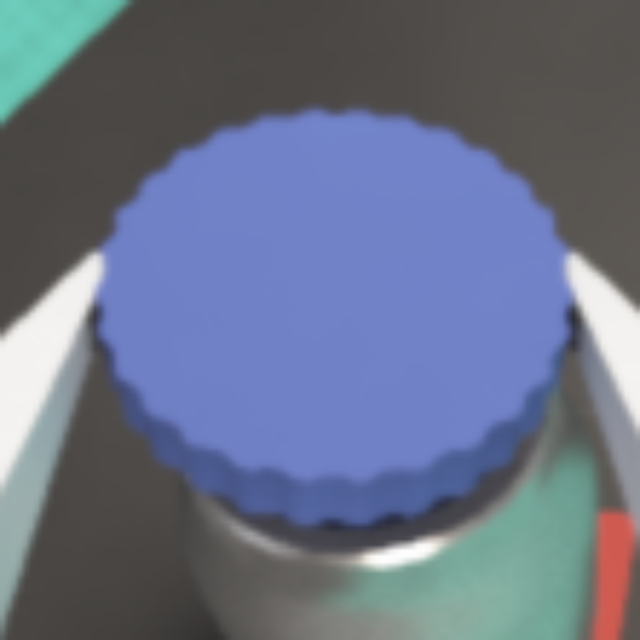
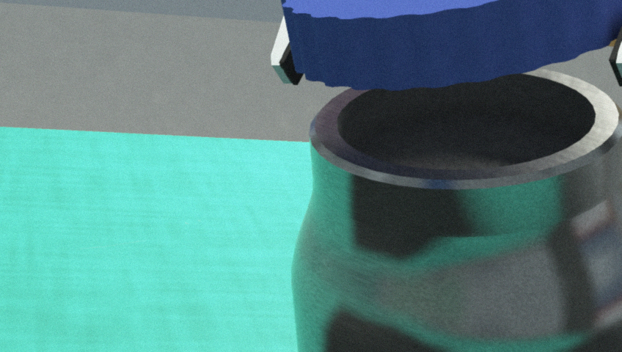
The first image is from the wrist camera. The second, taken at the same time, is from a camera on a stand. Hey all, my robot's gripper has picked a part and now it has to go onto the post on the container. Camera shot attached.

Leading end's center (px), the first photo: (334, 327)
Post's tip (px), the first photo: (362, 392)
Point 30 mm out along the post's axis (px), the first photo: (330, 261)
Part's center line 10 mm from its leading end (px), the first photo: (334, 281)
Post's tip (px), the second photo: (464, 115)
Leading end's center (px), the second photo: (469, 30)
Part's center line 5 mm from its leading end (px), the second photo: (464, 0)
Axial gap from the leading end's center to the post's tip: 16 mm
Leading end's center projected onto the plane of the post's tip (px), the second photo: (471, 118)
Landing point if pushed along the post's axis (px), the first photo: (350, 391)
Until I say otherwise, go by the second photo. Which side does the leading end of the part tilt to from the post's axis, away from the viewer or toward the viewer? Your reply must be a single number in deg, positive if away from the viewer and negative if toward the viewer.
-4
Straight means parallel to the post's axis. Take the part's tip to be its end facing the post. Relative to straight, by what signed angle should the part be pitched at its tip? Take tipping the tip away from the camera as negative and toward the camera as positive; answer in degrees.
-4°
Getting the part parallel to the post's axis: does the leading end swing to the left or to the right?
Left
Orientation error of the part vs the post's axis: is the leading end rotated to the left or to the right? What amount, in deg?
7° right
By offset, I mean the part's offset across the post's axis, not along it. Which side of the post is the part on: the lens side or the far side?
the lens side
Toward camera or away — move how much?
1 mm away from the camera.
